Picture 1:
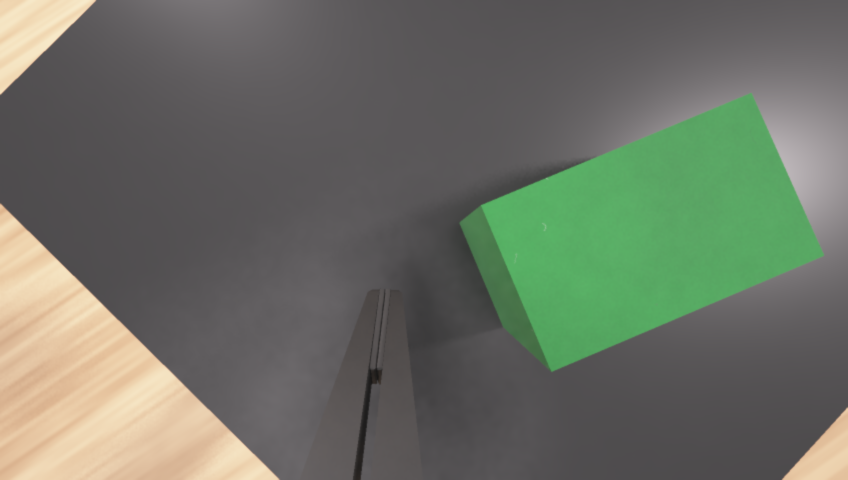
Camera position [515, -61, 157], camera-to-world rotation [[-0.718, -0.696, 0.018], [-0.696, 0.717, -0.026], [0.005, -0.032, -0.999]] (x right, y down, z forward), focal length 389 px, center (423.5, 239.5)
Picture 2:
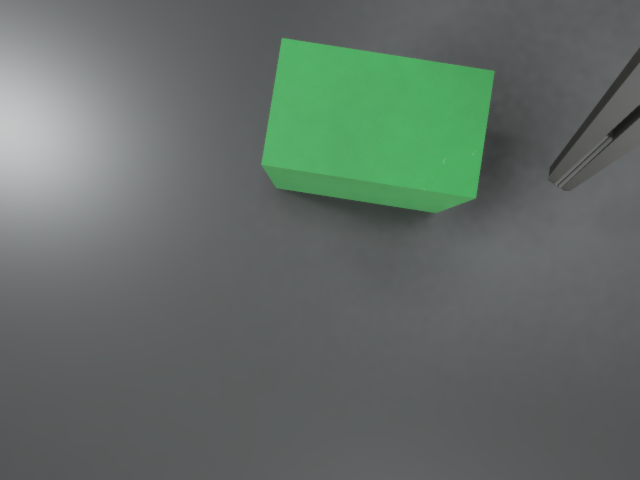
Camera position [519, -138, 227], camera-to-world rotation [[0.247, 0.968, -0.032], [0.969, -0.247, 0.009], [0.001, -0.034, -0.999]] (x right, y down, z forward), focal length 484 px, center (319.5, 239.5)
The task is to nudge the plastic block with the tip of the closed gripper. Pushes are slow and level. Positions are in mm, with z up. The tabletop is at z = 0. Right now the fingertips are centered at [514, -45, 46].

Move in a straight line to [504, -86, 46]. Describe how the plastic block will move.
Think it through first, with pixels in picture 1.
The push goes from [386, 296] to [508, 216].
In picture 1, it goes mostly right.
The center of mass is at [600, 235]. Projected to the push's height, it's at [627, 232].
The push's line passes above the center of mass.
Pushing right, above the center of mass, turns it clockwise.
Answer: It slides, and turns clockwise by about 10° (seen from above).

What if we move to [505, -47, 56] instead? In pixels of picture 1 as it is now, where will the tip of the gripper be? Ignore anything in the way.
[412, 317]

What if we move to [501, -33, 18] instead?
[395, 335]
